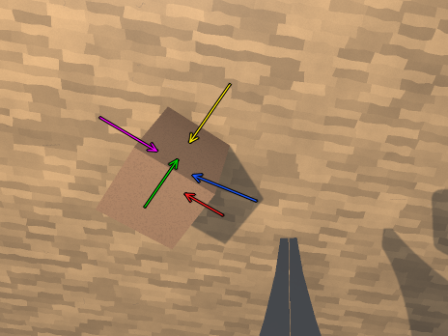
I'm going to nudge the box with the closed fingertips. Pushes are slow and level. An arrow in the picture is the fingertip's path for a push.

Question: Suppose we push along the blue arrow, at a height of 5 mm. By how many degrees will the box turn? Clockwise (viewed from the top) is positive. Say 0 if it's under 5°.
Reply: 21

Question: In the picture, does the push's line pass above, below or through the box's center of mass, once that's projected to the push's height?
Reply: Below it

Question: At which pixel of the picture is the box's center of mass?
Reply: (169, 173)

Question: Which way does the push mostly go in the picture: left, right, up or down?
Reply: left
